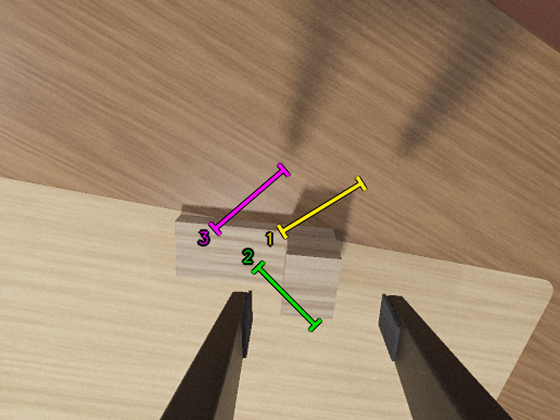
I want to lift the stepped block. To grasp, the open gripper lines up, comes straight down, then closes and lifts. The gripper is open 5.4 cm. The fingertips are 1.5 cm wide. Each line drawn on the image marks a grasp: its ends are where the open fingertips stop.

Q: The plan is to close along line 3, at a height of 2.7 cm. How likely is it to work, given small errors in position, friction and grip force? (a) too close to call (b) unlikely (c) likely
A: b
